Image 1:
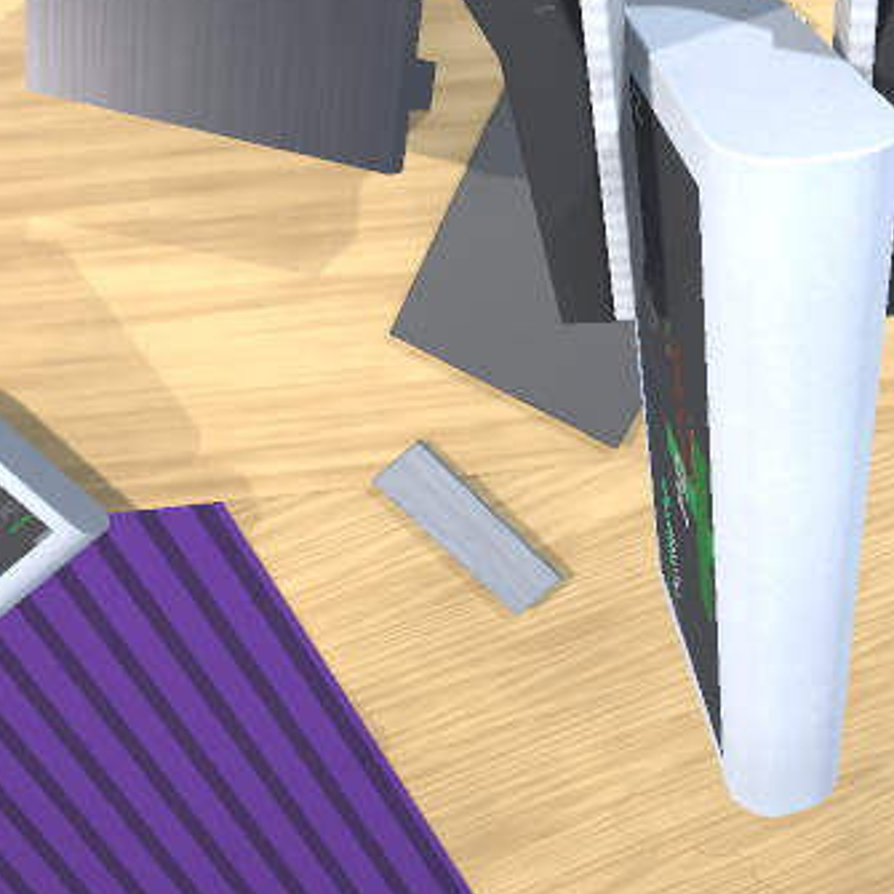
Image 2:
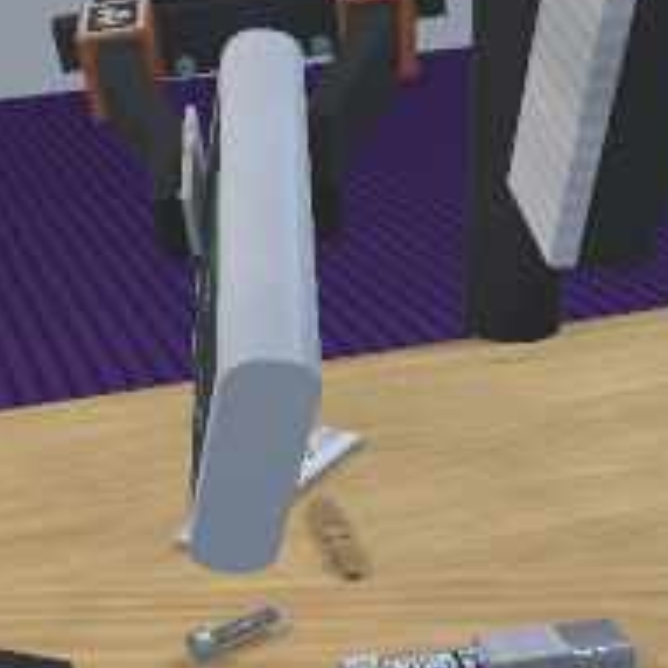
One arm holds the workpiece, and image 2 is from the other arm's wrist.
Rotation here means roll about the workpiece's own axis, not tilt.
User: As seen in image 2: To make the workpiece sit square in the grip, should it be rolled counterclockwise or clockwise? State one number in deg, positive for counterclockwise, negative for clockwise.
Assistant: 16

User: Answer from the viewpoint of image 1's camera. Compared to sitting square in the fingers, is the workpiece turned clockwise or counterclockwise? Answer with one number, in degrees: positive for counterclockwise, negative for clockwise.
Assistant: 16

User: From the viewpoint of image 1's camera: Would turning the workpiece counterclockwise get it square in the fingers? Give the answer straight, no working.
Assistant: no
